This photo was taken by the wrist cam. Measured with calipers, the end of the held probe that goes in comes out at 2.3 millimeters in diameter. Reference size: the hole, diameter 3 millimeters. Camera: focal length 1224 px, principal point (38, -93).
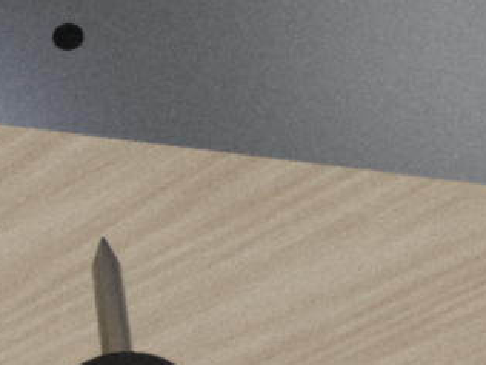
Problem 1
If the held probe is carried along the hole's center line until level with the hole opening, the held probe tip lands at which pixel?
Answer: (75, 80)
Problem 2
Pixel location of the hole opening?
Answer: (68, 36)
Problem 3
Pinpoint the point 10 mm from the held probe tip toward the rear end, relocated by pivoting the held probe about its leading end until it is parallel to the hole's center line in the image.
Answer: (118, 328)
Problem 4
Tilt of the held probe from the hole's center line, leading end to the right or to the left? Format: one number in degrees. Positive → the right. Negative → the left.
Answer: +2
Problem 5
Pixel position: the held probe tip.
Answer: (102, 238)
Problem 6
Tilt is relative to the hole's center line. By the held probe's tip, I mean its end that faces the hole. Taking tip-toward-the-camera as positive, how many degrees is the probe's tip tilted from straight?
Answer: 2 degrees
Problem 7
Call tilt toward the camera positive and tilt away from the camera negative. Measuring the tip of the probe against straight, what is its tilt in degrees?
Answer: +2°
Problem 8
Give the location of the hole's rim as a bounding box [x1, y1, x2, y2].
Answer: [52, 22, 83, 50]
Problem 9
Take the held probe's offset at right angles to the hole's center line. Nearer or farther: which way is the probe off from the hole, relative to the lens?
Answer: Farther
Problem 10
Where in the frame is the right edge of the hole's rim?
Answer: (83, 34)
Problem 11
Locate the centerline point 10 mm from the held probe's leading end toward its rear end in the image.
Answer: (114, 332)
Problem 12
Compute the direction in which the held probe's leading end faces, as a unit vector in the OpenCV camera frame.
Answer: [-0.04, -0.42, 0.91]
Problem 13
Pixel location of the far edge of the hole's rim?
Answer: (70, 50)
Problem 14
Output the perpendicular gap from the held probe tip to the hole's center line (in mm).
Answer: 4.8 mm
